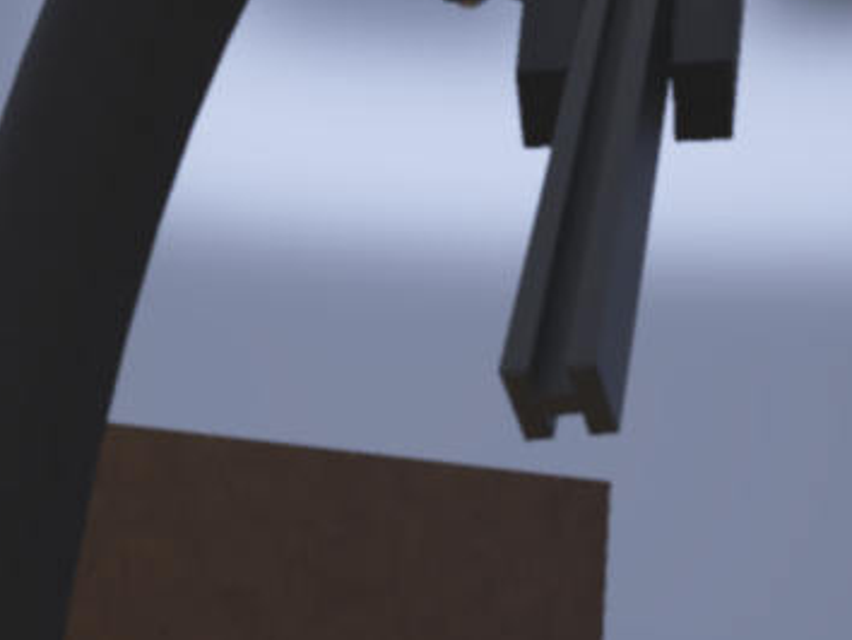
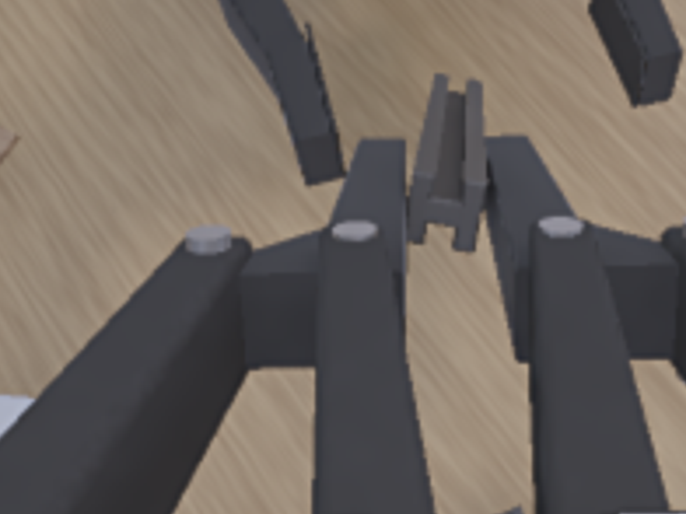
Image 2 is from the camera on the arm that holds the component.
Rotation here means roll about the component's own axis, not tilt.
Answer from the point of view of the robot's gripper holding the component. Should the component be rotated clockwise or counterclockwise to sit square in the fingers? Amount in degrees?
counterclockwise, 10°
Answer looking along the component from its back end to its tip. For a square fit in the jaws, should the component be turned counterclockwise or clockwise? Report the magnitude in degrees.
counterclockwise, 10°
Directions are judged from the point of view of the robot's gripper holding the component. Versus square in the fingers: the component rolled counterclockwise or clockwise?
clockwise
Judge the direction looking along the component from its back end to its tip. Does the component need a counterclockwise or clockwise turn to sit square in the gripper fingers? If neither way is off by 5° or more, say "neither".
counterclockwise
